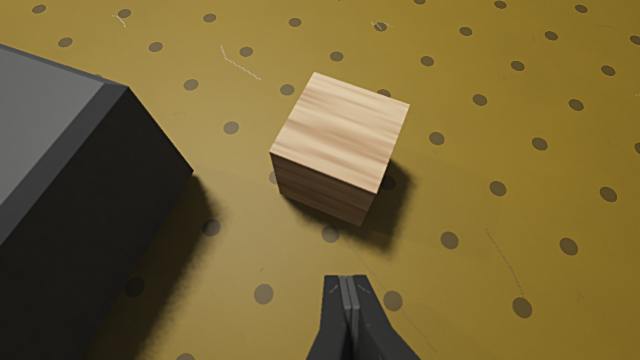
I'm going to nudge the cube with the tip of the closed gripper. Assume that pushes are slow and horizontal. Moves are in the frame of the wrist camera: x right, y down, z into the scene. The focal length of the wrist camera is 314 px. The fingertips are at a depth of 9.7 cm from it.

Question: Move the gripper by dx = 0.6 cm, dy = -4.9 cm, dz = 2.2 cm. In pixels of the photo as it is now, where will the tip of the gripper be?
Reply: (356, 152)

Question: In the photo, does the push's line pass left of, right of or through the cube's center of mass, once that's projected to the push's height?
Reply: Right of it

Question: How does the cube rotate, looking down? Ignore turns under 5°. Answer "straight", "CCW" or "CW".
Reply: CCW
